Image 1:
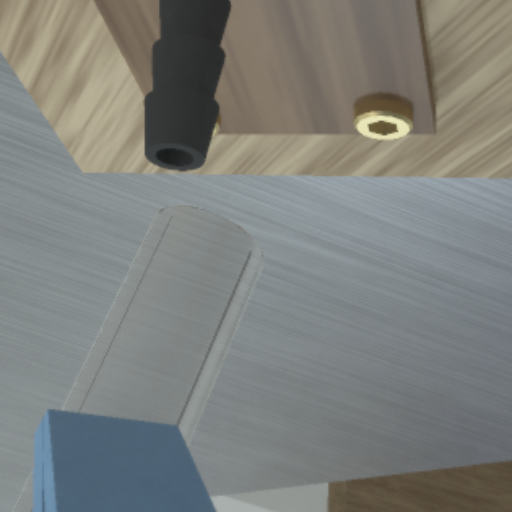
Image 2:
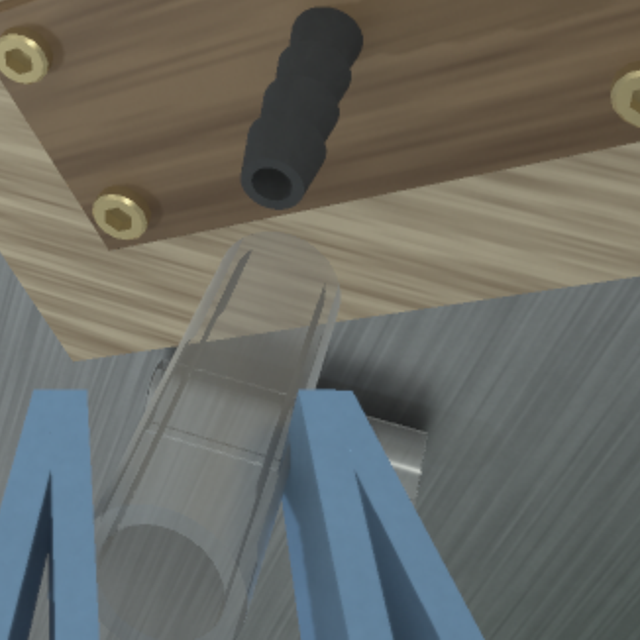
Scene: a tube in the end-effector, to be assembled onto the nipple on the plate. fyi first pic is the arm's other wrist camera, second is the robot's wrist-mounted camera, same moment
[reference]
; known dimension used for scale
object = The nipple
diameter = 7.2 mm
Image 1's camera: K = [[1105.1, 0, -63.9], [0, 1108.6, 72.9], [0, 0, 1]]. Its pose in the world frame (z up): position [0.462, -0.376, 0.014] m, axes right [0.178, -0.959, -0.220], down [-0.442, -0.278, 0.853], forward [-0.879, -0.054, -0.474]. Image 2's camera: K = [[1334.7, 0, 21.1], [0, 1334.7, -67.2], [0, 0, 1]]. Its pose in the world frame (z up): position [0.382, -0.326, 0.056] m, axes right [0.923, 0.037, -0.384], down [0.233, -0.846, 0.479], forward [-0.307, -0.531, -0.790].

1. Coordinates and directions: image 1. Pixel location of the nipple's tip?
[174, 157]
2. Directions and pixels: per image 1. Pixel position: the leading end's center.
[209, 238]
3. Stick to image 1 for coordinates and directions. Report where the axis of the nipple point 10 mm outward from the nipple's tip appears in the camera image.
[161, 256]
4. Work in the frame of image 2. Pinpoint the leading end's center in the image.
[278, 286]
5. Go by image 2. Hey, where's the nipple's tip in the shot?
[271, 184]
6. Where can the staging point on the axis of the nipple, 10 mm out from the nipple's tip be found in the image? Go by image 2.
[242, 261]
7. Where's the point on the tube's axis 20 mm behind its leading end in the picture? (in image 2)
[225, 420]
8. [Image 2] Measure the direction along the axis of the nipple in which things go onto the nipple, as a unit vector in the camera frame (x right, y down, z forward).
[0.38, -0.48, 0.79]
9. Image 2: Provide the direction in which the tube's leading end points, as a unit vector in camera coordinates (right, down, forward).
[0.36, -0.22, 0.91]
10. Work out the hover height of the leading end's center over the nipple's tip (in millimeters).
8
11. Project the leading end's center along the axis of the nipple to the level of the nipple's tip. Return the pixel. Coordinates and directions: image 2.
[301, 220]
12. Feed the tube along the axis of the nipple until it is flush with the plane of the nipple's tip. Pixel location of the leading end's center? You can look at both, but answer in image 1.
[218, 154]
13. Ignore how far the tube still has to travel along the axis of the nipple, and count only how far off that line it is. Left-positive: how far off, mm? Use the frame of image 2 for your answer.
-3 mm
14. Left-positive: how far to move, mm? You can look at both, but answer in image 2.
3 mm
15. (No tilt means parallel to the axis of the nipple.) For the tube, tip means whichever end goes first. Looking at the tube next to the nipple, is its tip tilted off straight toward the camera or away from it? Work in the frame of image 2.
Its tip is tilted off away from the camera.
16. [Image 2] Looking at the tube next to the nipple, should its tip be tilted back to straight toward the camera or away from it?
Its tip should be tilted back toward the camera.
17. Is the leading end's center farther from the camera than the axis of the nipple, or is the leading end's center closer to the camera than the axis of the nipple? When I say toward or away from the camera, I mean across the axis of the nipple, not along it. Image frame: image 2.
farther
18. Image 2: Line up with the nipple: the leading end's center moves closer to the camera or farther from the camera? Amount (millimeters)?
3 mm closer
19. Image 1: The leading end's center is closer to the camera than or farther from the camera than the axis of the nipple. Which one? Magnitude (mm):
2 mm closer
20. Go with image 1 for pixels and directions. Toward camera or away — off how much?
2 mm toward the camera.
